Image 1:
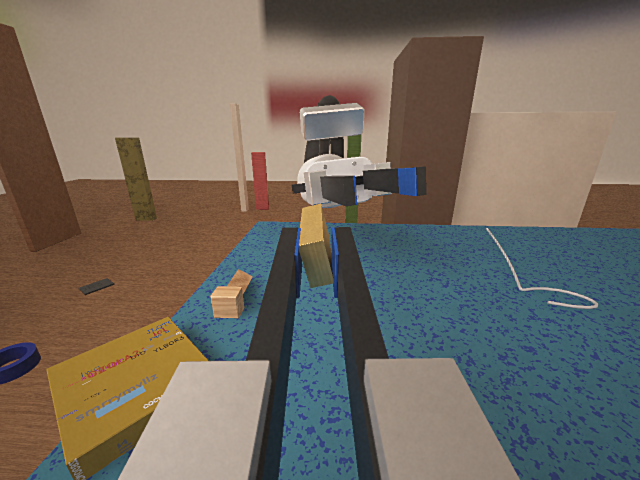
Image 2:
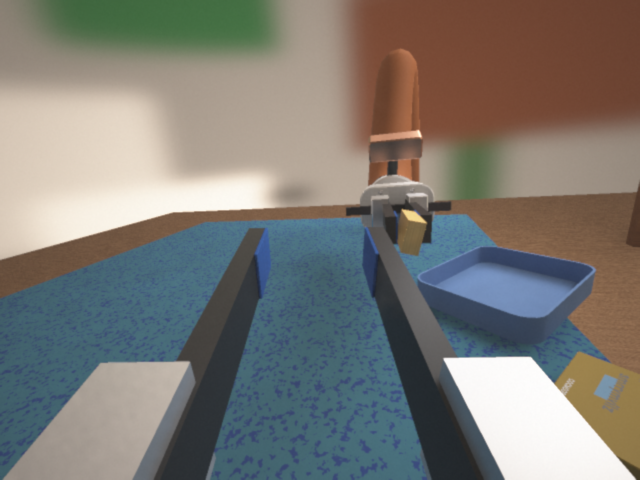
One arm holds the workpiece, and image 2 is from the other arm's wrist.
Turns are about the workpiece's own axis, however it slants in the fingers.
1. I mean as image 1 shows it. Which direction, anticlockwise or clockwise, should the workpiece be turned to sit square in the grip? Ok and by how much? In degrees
13° clockwise
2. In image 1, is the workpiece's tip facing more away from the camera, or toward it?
away
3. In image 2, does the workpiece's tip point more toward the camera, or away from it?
toward
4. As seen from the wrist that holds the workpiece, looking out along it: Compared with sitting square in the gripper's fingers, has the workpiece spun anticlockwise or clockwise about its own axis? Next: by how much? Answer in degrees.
13° anticlockwise
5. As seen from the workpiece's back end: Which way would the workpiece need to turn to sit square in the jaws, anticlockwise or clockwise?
clockwise
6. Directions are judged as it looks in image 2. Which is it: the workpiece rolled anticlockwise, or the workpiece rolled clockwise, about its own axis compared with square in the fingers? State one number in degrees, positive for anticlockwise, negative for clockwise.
-13
